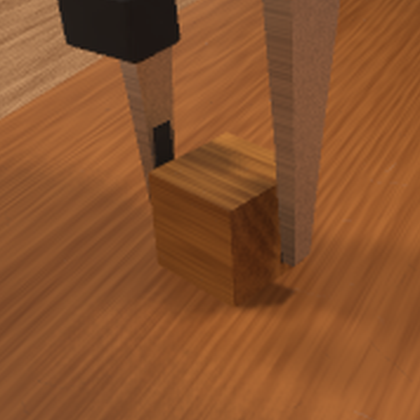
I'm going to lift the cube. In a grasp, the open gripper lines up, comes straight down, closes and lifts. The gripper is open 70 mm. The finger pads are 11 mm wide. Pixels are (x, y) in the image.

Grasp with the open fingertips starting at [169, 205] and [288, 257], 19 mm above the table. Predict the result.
It's held firmly, and lifts cleanly.
